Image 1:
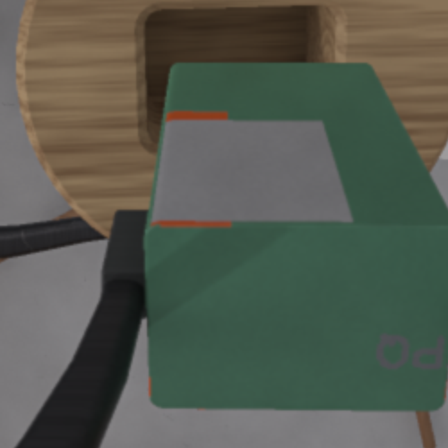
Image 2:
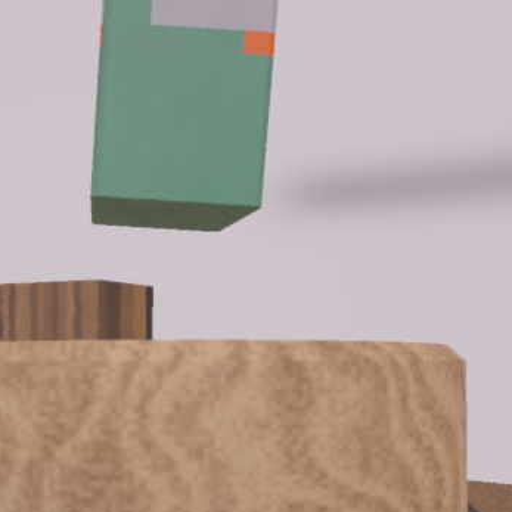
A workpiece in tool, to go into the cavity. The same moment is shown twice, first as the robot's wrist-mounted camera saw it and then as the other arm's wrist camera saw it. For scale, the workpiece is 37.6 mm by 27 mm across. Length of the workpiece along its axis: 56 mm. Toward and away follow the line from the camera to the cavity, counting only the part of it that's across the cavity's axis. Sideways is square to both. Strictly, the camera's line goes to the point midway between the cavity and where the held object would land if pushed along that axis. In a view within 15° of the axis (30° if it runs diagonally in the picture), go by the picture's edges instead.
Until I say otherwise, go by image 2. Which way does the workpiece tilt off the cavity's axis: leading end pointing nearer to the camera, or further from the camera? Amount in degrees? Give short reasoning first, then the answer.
Leading end at (164, 217)
30 mm back along its center line: (176, 48)
If it were straight, that would be at (163, 55)
The difference has a component of 6.8 px nearer to the camera
At about 2.58 px/mm, that's 6.8 / 2.58 = 2.6 mm
Its rear end leans asin(2.6 / 30) = 5° that way, so its leading end points further from the camera
Final answer: 5° further
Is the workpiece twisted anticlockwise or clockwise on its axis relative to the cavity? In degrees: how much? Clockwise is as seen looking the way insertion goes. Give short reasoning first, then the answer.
Across its leading end, its midline runs from (90, 212) to (237, 221)
Matched to the cavity, that would run from (90, 212) to (237, 222)
So it's rolled about 0°
Final answer: 0°
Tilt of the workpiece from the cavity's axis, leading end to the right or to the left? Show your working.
Leading end at (164, 217)
30 mm back along its center line: (176, 48)
If it were straight, that would be at (163, 55)
The difference has a component of 12.2 px to the right
At about 5.54 px/mm, that's 12.2 / 5.54 = 2.2 mm
Its rear end leans asin(2.2 / 30) = 4° that way, so its leading end points to the left
Final answer: Left
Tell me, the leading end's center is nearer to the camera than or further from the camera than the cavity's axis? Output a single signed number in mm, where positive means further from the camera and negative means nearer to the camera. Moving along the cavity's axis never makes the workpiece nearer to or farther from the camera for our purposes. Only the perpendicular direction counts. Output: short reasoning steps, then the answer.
Image 2: leading end at (164, 217), cavity at (152, 348)
Image 1: leading end at (270, 129), cavity at (241, 79)
Let g be the gap along the axis, d the offset away from image 2's camera, and s the offset to the right in image 2
s ≈ 2.2 mm
In image 2 it looks 24.1 mm out along the axis: 1.0 g - 0.02 d = 24.1
In image 1 it looks 1.3 mm across the axis (right is positive): 0.88 d - 0.47 s = 1.3
Solving: g = 24.2 mm, d = 2.7 mm
Final answer: 2.7
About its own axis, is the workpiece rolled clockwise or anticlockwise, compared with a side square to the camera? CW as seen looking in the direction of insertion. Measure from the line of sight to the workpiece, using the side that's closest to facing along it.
Anticlockwise
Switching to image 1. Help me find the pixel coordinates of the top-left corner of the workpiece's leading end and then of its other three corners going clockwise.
(169, 62), (374, 62), (365, 193), (172, 192)
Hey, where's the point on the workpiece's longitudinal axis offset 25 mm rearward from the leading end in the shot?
(280, 195)
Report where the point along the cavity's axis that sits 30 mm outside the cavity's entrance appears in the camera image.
(262, 128)
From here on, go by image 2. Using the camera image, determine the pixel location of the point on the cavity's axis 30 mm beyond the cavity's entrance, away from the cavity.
(152, 182)
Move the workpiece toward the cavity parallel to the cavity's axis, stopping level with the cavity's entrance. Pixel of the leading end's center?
(164, 349)
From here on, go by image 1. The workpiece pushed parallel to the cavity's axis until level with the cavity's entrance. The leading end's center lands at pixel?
(252, 89)
